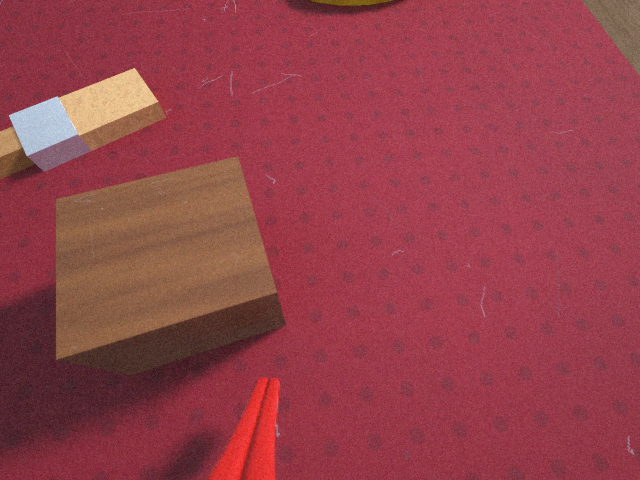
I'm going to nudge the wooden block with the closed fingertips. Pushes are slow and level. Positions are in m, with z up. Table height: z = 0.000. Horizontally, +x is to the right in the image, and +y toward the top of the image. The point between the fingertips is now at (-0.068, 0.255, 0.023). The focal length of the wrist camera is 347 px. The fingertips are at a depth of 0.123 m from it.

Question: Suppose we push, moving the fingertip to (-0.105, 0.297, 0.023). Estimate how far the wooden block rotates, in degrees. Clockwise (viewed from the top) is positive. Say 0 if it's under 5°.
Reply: 0
